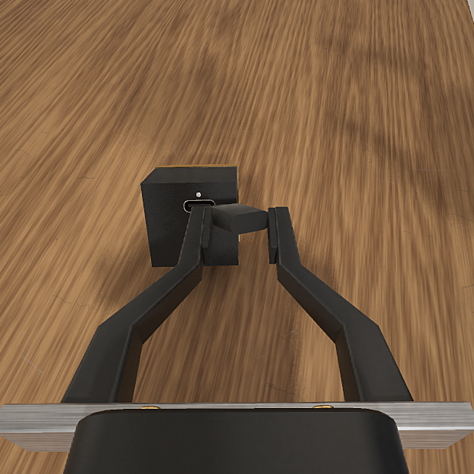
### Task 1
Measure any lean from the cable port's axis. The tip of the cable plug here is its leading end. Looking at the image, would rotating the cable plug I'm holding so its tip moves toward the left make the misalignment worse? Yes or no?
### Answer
Yes
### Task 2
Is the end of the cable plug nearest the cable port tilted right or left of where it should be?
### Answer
left
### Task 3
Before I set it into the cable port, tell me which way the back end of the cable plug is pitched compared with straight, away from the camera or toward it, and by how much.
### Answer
Toward the camera by 18°
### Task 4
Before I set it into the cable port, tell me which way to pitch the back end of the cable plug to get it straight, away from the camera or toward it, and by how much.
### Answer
Away from the camera by 18°
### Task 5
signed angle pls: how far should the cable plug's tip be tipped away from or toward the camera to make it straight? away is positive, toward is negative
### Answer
-18°
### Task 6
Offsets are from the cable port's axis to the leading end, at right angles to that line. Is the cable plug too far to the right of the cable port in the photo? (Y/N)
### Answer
Y
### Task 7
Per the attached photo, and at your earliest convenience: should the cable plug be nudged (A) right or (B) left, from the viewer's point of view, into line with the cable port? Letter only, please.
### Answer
B
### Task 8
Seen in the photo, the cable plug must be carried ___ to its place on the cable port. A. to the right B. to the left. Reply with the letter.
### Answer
B
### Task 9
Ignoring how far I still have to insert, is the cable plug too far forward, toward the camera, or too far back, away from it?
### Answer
It's too far forward.
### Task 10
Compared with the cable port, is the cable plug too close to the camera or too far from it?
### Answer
Too close
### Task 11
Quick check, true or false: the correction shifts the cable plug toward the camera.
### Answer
False
